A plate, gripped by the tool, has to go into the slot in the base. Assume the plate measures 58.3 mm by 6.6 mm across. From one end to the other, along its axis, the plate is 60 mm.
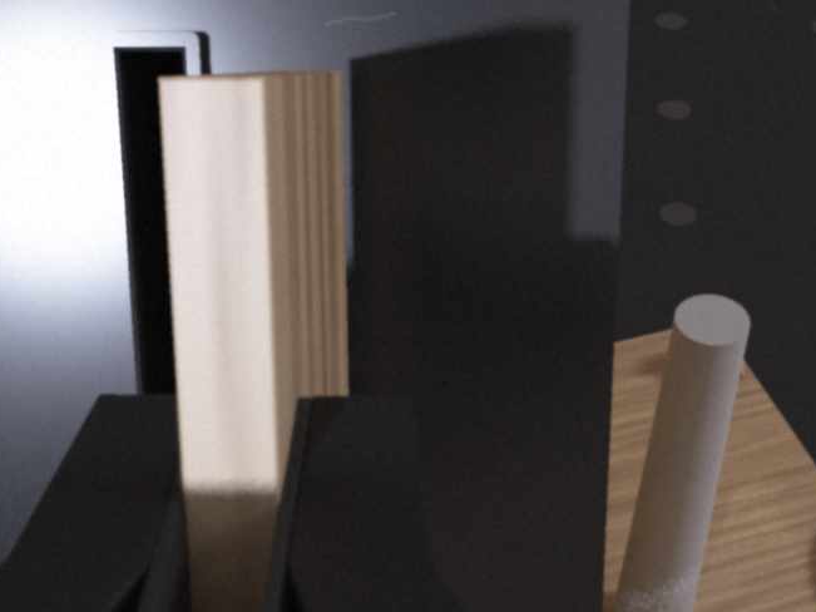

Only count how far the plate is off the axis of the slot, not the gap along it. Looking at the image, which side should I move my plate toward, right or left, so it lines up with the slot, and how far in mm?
Left, 20.5 mm
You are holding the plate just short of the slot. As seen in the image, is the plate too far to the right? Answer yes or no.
Yes
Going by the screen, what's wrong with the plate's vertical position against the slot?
It's low
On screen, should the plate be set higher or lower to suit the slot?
higher
